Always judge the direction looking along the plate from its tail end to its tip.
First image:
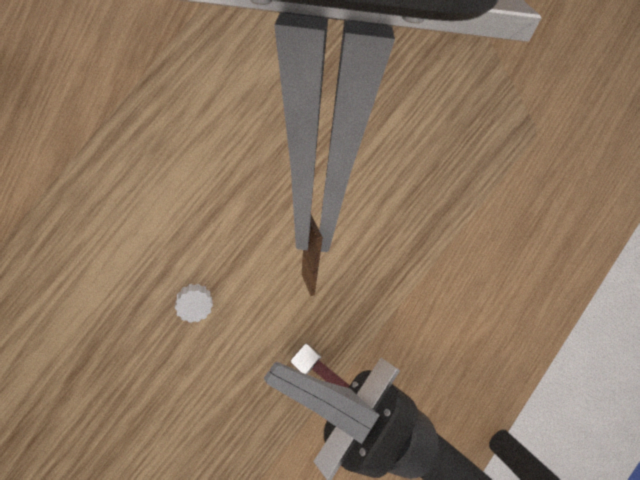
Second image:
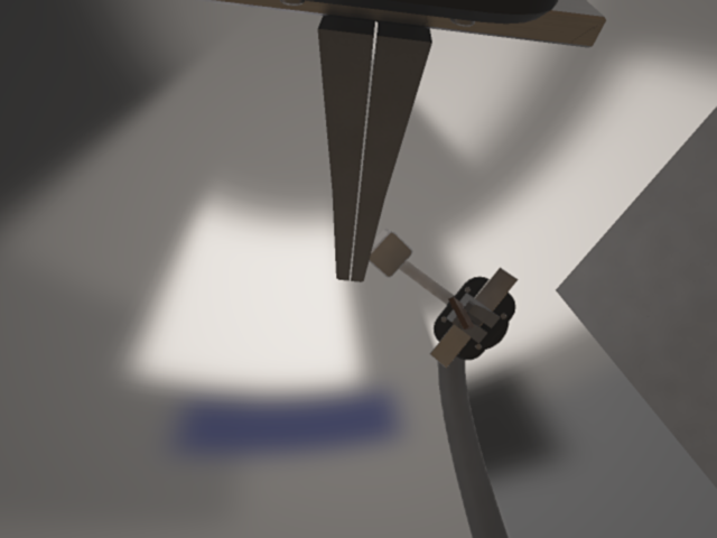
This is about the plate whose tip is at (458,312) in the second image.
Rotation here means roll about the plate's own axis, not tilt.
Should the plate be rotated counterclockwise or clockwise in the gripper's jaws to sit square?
clockwise

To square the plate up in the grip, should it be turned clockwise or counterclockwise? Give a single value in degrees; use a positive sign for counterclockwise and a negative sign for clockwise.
-25

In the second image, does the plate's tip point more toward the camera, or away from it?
toward
